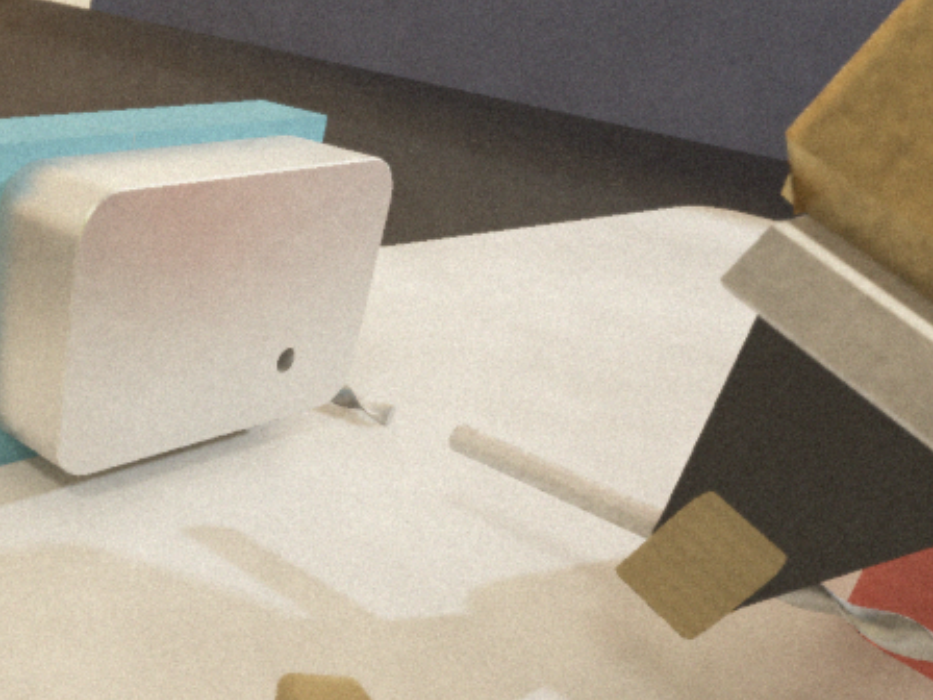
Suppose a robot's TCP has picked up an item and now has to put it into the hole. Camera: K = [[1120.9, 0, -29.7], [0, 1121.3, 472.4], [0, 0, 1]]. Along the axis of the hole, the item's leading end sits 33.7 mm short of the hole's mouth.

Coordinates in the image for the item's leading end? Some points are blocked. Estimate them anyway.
(455, 435)

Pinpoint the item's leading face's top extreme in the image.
(461, 425)

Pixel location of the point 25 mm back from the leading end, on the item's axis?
(616, 507)

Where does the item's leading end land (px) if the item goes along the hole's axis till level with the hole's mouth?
(285, 359)

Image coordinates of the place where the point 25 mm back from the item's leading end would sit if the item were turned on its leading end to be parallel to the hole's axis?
(616, 507)
